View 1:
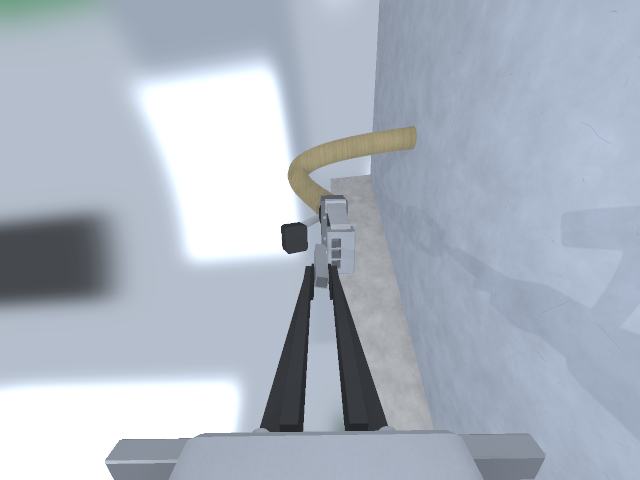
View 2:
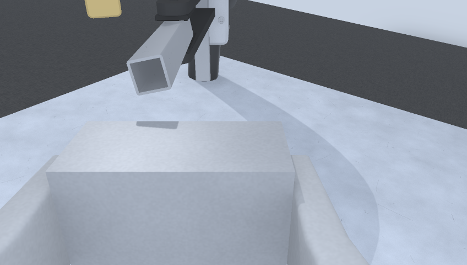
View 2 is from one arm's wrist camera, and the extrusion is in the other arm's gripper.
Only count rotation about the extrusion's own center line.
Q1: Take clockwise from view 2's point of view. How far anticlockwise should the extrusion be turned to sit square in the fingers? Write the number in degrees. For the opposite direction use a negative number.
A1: -11
